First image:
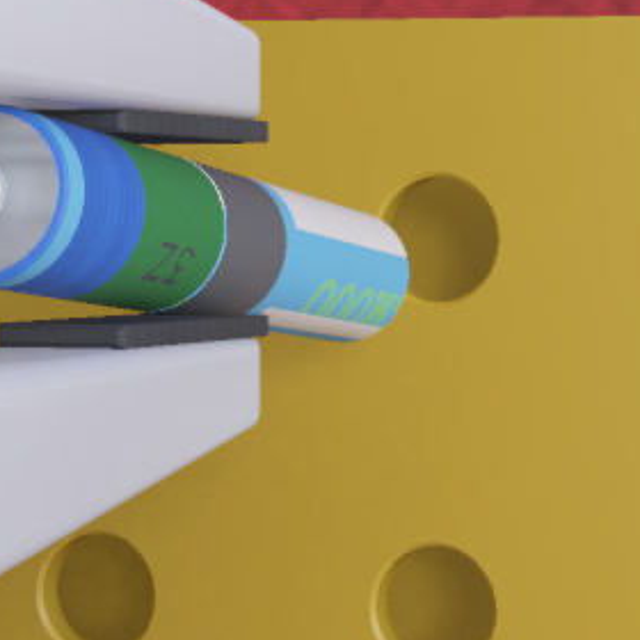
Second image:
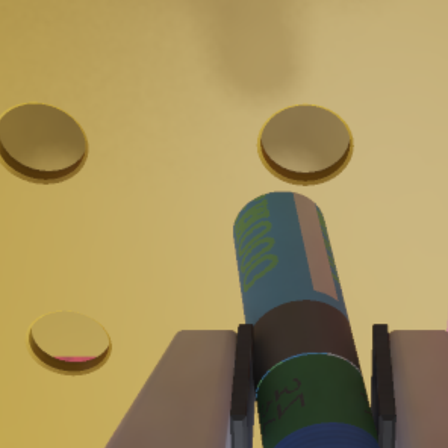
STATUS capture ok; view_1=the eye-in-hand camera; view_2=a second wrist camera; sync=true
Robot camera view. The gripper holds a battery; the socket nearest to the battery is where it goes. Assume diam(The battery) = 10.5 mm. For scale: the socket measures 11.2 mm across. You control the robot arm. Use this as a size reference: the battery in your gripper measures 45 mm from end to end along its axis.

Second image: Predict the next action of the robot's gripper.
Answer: Tilt the battery's tail end 7.7 deg to the left, pivoting on its tip. Move the battery 3 mm to the right. Then guide it straight in.
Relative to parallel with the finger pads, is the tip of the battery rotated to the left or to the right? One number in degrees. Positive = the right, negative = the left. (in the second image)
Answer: -7.7
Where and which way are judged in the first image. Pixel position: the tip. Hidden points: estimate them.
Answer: (349, 277)
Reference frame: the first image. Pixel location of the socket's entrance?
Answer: (435, 239)
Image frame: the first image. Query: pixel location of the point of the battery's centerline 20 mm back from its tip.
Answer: (212, 245)
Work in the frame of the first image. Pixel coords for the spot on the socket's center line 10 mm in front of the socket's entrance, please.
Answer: (383, 240)
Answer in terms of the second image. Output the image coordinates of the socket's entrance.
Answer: (305, 145)
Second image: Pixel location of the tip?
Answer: (278, 227)
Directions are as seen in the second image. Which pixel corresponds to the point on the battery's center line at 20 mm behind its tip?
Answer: (301, 344)
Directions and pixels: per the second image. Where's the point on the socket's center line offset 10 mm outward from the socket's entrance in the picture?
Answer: (304, 191)
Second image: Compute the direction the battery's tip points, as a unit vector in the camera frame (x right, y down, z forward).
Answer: [-0.13, -0.58, 0.81]
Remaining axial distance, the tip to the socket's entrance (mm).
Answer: 17 mm
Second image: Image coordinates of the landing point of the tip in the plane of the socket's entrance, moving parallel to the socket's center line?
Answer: (281, 148)
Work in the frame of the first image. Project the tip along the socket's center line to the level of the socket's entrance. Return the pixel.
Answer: (439, 272)
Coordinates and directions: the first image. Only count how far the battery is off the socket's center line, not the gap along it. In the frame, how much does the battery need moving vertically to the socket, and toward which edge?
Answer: 3 mm, toward the top edge
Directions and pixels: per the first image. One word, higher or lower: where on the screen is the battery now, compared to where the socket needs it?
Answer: lower
